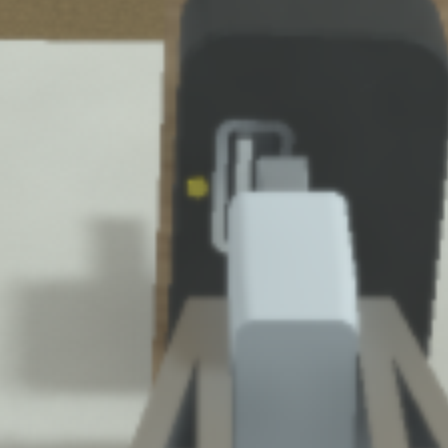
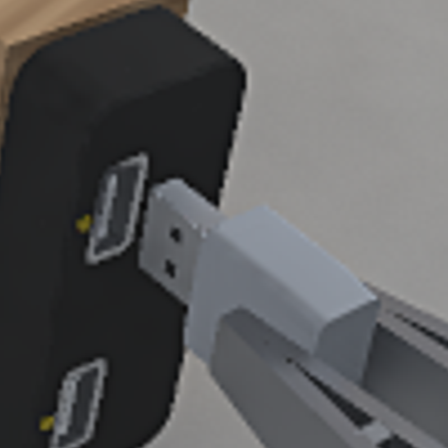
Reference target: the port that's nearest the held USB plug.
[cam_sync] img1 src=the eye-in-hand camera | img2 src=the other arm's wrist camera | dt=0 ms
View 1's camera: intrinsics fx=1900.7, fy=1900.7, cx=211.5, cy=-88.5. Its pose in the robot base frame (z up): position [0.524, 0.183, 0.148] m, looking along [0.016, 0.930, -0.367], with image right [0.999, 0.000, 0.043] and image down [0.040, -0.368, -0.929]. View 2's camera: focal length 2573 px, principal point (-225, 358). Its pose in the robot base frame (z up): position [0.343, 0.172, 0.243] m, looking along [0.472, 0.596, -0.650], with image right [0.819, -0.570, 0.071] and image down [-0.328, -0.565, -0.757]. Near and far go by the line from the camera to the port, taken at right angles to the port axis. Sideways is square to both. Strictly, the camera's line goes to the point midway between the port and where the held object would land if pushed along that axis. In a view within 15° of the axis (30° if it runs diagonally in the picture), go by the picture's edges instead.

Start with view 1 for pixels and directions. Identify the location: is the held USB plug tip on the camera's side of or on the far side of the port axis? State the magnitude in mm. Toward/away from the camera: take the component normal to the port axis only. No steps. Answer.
Far side, 0.3 mm
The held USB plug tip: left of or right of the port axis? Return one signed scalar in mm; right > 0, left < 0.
2.7
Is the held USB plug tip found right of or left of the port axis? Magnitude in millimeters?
Right, 2.7 mm
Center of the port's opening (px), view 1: (252, 188)
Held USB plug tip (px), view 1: (281, 211)
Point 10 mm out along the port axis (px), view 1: (254, 241)
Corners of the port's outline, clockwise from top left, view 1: (228, 130), (281, 132), (274, 244), (222, 242)
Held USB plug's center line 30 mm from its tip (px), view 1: (294, 399)
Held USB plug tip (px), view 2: (156, 220)
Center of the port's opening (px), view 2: (117, 209)
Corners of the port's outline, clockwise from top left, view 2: (109, 173), (141, 161), (124, 243), (93, 256)
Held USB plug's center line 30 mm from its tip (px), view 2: (327, 359)
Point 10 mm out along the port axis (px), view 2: (170, 253)
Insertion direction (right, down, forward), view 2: [-0.57, -0.57, 0.60]
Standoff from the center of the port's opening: 4.2 mm
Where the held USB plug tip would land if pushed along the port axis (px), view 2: (133, 202)
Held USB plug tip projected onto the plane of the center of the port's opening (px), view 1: (280, 189)
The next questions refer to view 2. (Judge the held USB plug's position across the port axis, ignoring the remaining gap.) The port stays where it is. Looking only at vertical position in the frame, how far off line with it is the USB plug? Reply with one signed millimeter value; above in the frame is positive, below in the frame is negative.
+1.9 mm
